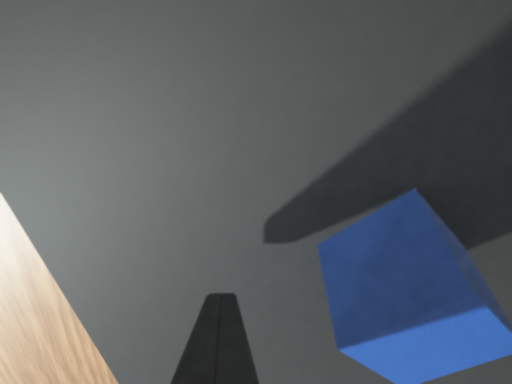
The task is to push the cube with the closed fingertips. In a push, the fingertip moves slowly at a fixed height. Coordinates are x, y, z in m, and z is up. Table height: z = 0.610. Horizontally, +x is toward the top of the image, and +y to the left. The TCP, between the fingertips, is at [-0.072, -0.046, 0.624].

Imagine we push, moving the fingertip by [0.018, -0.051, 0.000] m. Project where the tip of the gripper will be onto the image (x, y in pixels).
[411, 260]

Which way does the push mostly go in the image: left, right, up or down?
right

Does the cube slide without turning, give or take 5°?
No
